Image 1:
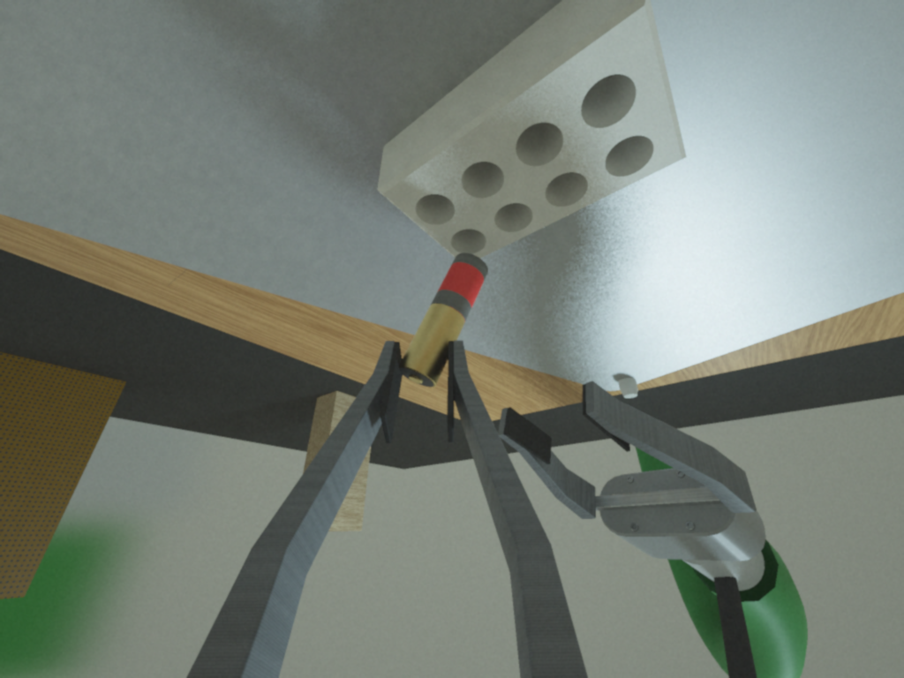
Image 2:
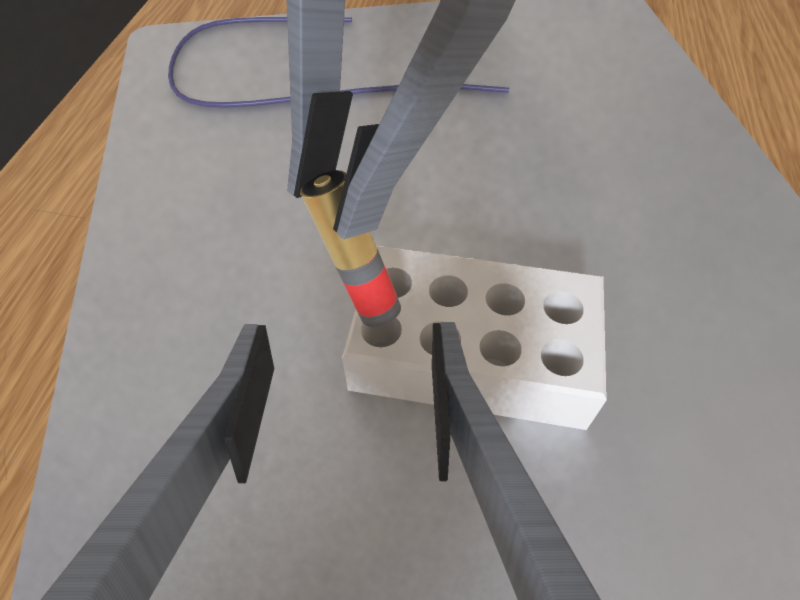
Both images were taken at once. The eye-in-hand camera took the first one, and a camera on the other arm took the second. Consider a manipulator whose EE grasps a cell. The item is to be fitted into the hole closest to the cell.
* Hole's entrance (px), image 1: x=468, y=242
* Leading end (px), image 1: x=471, y=265
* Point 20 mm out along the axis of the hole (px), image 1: x=469, y=272
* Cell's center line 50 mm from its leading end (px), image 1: x=430, y=348
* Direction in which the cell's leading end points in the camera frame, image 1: [0.38, -0.82, 0.42]
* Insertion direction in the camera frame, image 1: [-0.01, -0.87, 0.50]
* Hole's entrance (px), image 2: x=381, y=329
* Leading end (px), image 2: x=381, y=313
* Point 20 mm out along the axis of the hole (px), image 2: x=379, y=304
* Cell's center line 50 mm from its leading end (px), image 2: x=338, y=217
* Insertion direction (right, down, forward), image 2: [0.00, 0.57, 0.82]
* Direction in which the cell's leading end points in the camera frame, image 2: [0.30, 0.74, 0.61]
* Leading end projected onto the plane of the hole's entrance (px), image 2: x=382, y=331
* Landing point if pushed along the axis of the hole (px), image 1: x=470, y=242

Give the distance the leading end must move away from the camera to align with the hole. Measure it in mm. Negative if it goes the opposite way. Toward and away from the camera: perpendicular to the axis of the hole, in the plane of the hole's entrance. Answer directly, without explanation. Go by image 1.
-0.5

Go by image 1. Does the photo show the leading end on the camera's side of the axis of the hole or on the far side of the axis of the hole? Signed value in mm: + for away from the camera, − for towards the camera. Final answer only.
0.5

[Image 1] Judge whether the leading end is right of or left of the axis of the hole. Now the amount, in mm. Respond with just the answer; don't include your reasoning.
Right, 1.2 mm

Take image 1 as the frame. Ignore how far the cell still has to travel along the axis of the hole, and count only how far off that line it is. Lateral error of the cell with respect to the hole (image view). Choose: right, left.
Right

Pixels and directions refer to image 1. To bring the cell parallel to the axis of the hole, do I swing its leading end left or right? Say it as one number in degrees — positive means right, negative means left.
-23

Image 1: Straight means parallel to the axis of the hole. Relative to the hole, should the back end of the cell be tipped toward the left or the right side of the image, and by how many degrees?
Toward the right side, 23 degrees

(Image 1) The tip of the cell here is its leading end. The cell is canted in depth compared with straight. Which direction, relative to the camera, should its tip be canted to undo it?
Away from the camera

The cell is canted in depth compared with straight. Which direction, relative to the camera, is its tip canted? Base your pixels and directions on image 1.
Toward the camera
